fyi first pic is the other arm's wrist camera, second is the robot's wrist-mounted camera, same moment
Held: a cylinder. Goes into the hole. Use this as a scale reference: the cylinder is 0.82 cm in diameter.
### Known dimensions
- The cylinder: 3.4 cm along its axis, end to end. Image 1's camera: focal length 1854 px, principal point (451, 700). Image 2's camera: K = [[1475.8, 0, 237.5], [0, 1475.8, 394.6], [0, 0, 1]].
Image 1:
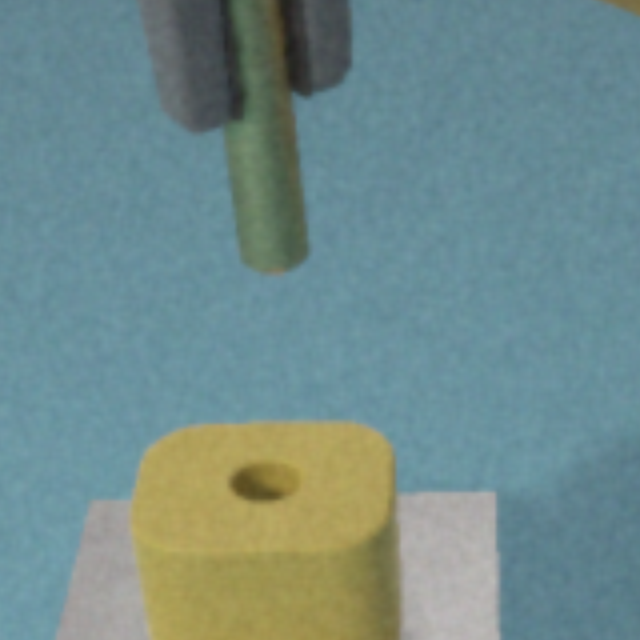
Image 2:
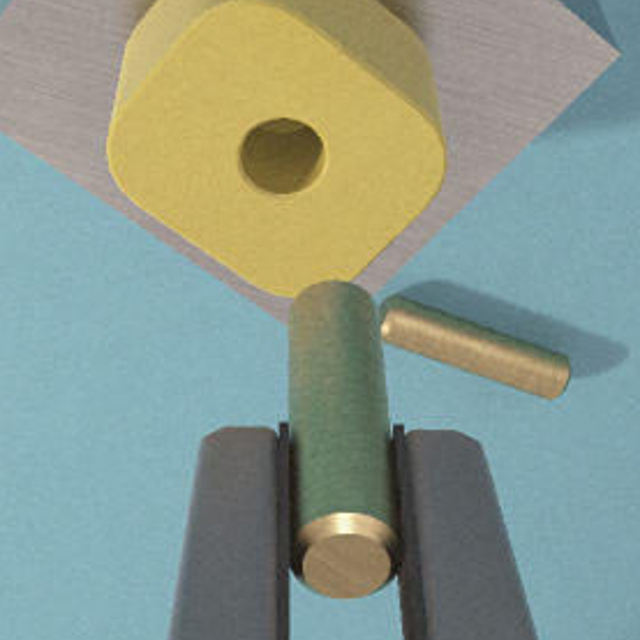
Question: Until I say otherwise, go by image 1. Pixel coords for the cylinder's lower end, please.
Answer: (276, 261)
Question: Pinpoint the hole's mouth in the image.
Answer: (266, 479)
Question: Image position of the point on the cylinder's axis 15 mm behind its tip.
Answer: (260, 138)
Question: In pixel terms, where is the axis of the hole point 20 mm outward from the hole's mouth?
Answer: (250, 339)
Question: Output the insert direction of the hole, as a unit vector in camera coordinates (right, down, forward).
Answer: [0.03, 0.75, 0.67]
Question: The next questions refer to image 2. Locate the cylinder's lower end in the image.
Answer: (333, 313)
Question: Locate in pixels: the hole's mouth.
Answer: (282, 158)
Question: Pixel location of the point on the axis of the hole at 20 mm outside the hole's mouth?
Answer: (283, 259)
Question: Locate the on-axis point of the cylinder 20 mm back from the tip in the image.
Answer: (340, 448)
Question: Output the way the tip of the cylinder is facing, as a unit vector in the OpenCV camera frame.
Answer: [0.03, -0.57, 0.82]
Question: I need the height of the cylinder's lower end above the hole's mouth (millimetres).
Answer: 28.7
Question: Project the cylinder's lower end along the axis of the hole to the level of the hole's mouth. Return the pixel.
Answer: (325, 160)
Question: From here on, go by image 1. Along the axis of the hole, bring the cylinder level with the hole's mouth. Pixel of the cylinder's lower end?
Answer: (296, 466)
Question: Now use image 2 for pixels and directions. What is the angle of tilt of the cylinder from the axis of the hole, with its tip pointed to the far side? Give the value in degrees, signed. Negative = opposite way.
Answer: 2
